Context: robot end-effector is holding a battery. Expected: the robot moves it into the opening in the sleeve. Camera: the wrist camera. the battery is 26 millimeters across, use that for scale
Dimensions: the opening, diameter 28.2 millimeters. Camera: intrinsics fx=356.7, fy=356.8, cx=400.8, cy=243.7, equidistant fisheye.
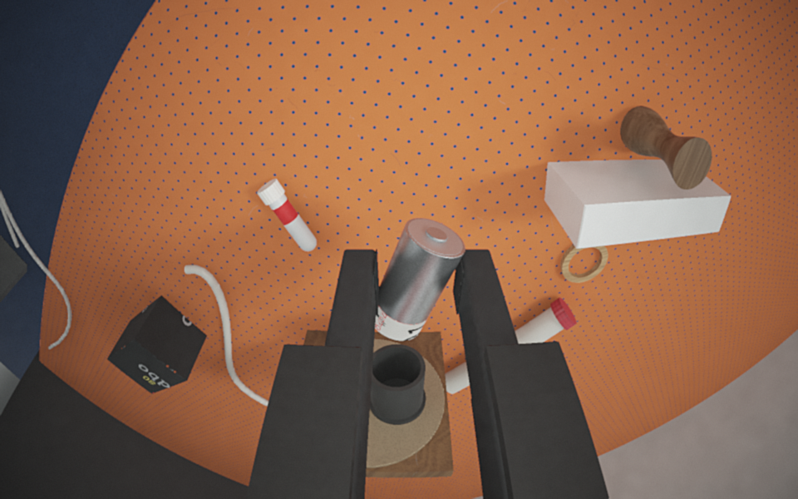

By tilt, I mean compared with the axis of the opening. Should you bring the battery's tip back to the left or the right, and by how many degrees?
The right, 20°

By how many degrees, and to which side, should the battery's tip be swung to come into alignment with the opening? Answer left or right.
20 degrees, right

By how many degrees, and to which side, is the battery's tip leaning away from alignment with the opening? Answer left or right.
20 degrees, left

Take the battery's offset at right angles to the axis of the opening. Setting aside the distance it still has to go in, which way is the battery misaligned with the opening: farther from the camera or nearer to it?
Nearer
